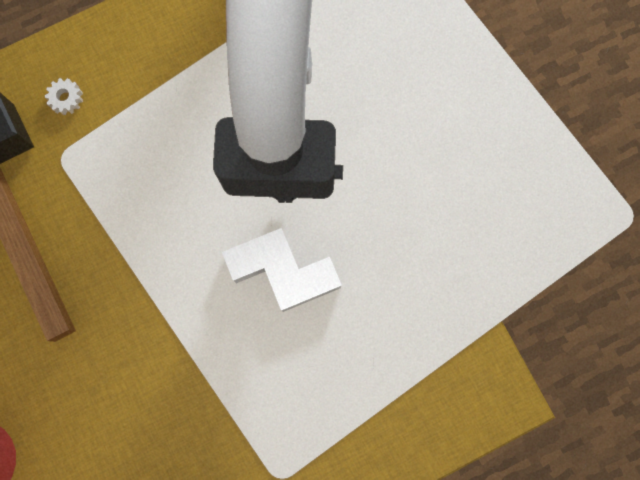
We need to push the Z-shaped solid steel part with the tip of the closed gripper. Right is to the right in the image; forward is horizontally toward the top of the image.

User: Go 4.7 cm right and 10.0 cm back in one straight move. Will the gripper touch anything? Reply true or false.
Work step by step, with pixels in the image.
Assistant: Path of the gripper's tip: (285, 198) to (334, 301)
Height above the table: 1.3 cm to 1.3 cm
After 6.2 cm, a finger hits the Z-shaped solid steel part at (323, 259).
Answer: true
